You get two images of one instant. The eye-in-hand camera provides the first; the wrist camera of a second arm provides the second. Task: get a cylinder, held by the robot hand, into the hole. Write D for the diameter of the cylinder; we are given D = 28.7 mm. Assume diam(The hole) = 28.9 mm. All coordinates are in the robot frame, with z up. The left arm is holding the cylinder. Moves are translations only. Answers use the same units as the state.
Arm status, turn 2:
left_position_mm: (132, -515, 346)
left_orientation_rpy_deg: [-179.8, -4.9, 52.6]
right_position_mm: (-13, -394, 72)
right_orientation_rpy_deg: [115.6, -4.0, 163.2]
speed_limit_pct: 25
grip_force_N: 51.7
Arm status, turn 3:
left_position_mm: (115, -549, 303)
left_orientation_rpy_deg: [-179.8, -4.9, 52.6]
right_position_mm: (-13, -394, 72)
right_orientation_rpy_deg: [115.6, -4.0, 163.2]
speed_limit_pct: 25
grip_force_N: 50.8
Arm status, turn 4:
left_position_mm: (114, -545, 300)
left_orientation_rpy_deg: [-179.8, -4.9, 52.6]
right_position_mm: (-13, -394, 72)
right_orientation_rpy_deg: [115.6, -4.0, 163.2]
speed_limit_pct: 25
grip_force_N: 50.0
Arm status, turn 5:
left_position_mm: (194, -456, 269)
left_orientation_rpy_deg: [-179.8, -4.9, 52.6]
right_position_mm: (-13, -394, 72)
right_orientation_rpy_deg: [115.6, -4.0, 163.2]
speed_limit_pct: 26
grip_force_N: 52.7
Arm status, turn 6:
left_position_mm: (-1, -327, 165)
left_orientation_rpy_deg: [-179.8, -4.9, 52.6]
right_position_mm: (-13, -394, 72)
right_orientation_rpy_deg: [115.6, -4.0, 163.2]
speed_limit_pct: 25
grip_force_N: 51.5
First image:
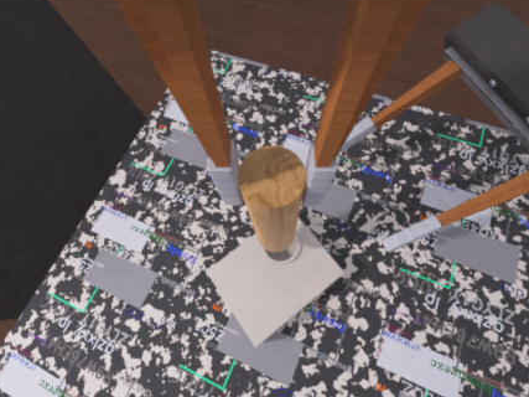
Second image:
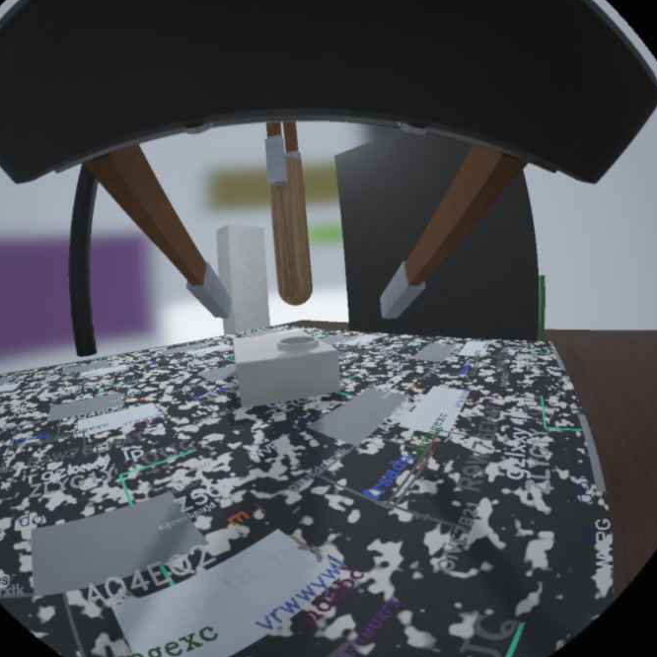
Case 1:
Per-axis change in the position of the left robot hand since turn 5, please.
(-195, 129, -104)
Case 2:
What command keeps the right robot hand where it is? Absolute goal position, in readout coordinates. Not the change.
(-13, -394, 72)
